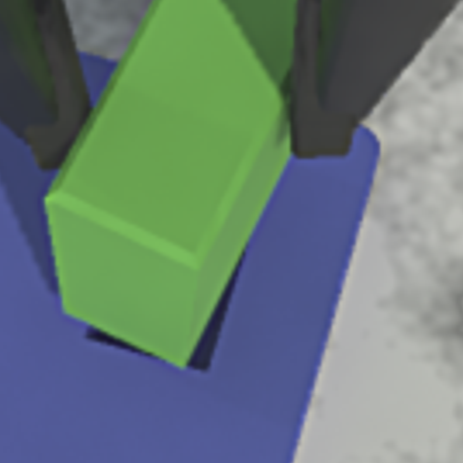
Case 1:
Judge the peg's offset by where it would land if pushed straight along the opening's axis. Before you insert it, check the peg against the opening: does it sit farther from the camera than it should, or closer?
Closer

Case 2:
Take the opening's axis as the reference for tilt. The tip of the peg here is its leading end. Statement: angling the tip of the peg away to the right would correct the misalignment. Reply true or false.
true

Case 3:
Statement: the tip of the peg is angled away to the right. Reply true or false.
false

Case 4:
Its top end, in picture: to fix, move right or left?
left

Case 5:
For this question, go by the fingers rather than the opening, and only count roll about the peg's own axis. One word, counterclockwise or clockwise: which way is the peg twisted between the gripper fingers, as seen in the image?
clockwise

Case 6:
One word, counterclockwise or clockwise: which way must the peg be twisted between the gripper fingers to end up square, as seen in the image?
counterclockwise

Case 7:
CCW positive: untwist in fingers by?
+27.6°

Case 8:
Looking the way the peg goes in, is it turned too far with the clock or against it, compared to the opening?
With it

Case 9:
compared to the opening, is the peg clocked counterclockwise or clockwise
clockwise

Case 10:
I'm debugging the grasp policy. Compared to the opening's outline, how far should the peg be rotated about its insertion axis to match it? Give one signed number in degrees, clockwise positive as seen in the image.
-8.8°

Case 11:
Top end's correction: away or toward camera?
away

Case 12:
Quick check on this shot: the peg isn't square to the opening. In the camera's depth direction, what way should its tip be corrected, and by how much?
Toward the camera, 3.8°
